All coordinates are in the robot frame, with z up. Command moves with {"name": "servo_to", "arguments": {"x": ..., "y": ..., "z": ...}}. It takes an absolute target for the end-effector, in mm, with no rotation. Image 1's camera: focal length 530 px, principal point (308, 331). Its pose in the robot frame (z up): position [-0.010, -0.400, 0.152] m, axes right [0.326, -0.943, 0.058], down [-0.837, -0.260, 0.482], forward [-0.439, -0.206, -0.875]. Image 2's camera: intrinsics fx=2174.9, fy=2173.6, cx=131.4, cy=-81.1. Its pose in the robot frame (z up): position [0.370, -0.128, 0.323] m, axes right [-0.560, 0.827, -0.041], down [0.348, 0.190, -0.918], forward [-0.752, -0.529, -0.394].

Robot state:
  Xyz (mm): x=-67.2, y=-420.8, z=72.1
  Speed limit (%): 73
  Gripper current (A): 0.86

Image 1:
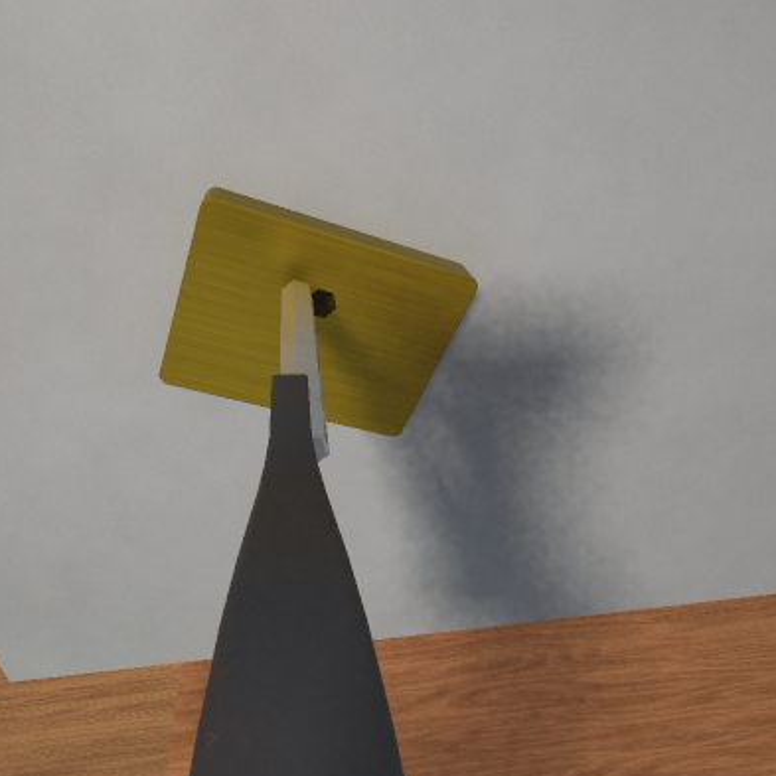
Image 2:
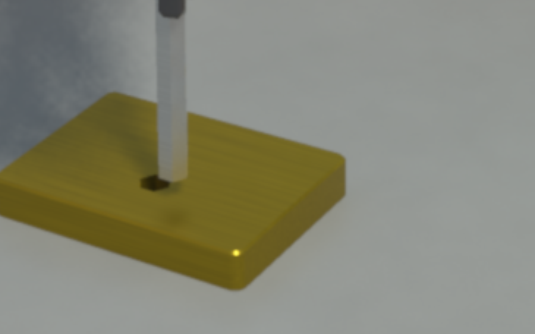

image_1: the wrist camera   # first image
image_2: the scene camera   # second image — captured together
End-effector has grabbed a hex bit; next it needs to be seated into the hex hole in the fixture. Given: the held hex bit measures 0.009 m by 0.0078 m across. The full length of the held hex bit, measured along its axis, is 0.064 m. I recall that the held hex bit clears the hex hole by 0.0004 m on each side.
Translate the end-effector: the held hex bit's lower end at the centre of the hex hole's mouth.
{"name": "servo_to", "arguments": {"x": -71.1, "y": -429.9, "z": 65.1}}
